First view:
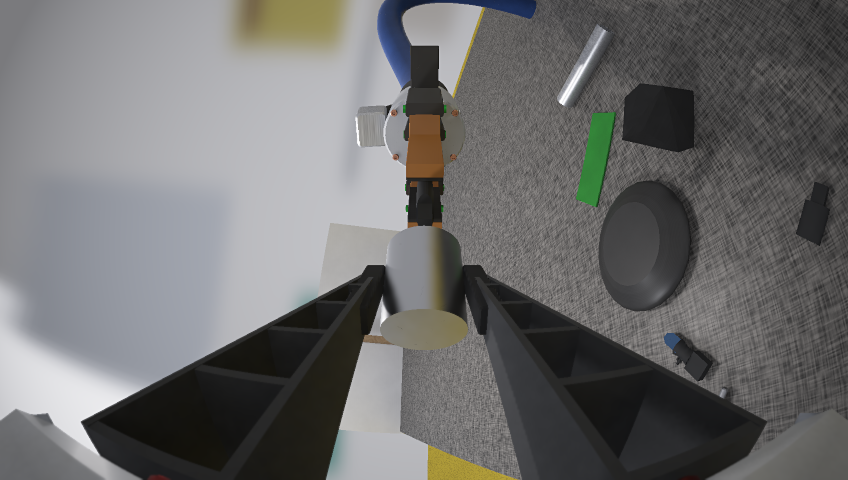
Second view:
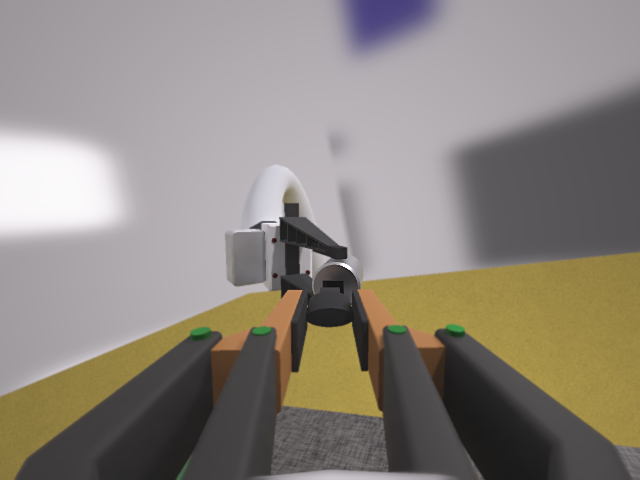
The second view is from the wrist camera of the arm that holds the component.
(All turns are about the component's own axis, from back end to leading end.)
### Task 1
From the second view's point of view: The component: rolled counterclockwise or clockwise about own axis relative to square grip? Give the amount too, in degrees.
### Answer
0 deg
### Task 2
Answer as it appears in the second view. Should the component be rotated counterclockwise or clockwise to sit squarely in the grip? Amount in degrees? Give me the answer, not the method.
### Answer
0 deg
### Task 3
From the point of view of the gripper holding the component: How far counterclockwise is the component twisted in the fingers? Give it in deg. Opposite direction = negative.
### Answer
0
